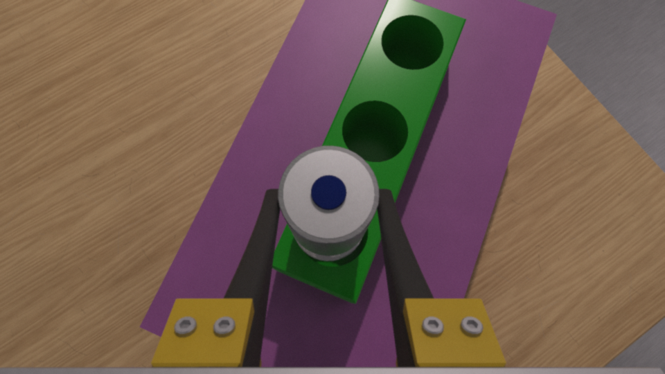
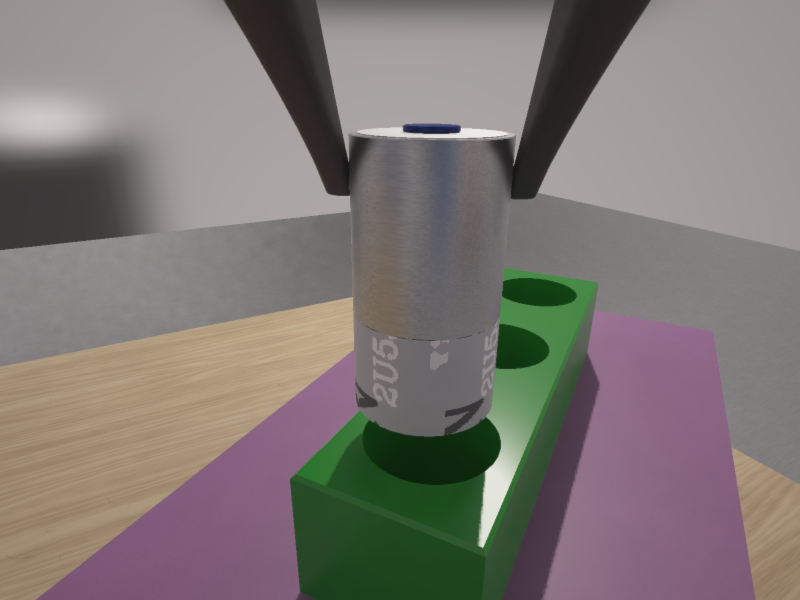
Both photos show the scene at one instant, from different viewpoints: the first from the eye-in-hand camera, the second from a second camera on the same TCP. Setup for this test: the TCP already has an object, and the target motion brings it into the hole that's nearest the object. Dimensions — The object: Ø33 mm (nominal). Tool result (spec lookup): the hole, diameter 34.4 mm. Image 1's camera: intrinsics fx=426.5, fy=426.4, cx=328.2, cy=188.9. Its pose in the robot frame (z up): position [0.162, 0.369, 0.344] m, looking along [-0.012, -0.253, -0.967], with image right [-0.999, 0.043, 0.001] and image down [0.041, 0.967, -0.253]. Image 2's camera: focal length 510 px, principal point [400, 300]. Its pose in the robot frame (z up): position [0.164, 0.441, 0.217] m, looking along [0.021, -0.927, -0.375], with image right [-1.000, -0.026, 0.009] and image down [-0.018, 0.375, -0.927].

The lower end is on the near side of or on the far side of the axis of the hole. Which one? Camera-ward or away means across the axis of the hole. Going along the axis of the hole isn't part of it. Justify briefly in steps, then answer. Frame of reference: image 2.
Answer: Lower end at [423, 395], hole at [431, 436]
Gap along the axis ≈ 11.0 mm
Pushed straight in, it lands at [422, 433]
Its miss has a component of 2.4 px to the far side
Scale that way ≈ 2.47 px/mm
Offset = 2.4 / 2.47 = 1.0 mm
Final answer: far side

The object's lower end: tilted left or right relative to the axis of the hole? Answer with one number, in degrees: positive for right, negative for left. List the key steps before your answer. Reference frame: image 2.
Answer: Lower end at [423, 395]
50 mm back along its center line: [429, 187]
If it were straight, that would be at [429, 187]
The difference has a component of 0.0 px left
At about 4.85 px/mm, that's 0.0 / 4.85 = 0.0 mm
Its tail end leans asin(0.0 / 50) = 0° that way
Final answer: 0
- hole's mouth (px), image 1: [333, 231]
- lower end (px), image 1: [328, 225]
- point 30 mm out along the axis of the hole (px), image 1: [333, 219]
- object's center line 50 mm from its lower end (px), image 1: [328, 200]
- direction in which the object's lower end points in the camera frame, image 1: [0.00, 0.25, 0.97]
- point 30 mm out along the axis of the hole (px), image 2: [435, 326]
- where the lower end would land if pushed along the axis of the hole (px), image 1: [328, 229]

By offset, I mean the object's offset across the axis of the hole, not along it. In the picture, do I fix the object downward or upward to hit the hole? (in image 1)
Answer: Fix it downward in the picture.

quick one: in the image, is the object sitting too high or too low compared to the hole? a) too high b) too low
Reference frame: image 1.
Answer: a
